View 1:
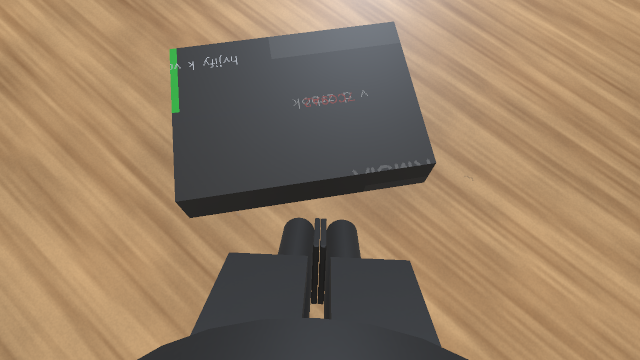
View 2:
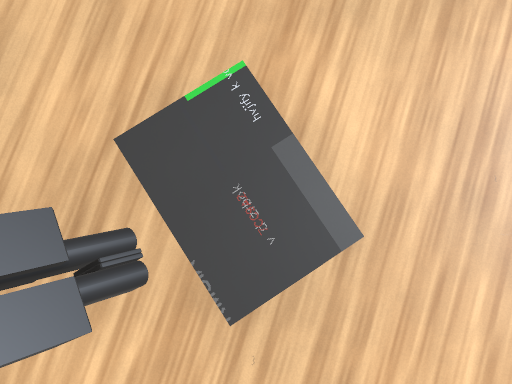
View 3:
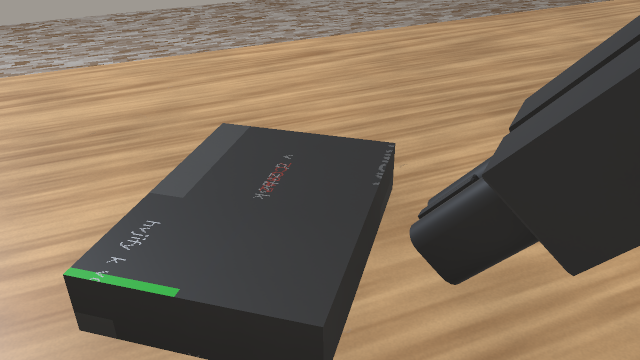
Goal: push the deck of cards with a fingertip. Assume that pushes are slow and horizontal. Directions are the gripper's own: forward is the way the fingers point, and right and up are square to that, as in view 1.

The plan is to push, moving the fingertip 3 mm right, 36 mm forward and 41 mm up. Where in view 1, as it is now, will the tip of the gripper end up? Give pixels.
[333, 112]

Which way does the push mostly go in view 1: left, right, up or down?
up

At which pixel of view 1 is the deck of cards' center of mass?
[296, 115]

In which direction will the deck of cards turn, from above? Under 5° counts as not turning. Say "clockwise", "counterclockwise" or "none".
counterclockwise
